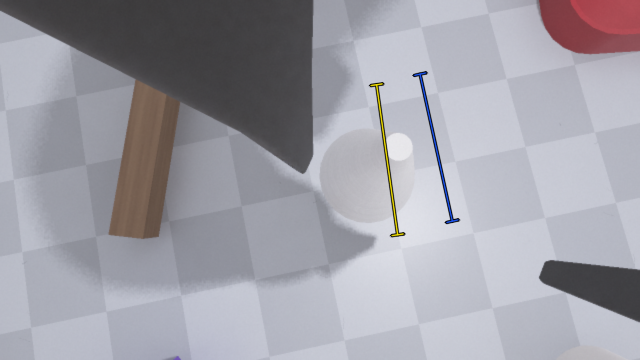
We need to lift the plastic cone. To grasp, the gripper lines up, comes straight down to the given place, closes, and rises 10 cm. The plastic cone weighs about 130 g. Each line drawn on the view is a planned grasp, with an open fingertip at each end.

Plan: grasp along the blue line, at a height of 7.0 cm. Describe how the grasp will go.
The fingers miss it, and close on air.
